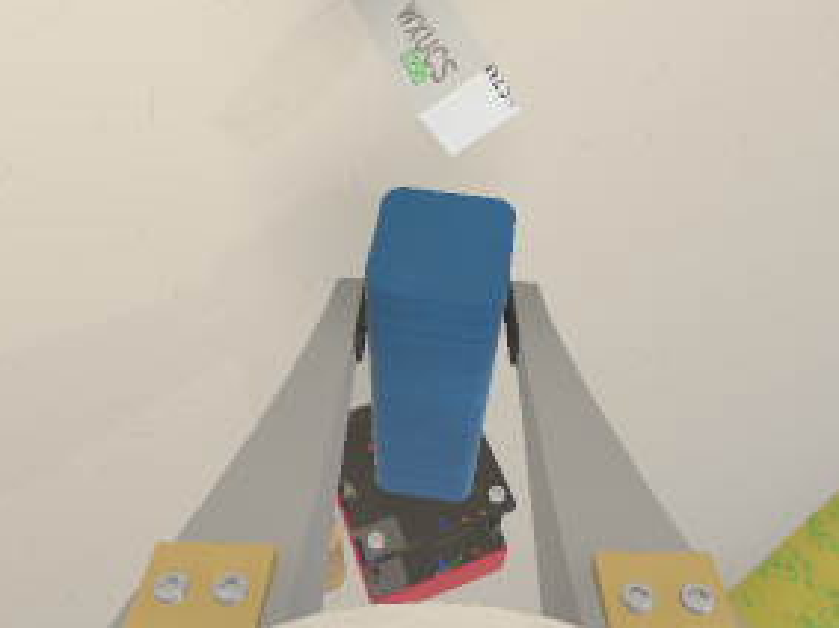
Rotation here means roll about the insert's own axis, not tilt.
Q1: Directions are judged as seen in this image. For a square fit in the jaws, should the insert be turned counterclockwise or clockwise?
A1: counterclockwise

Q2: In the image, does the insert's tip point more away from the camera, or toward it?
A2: away
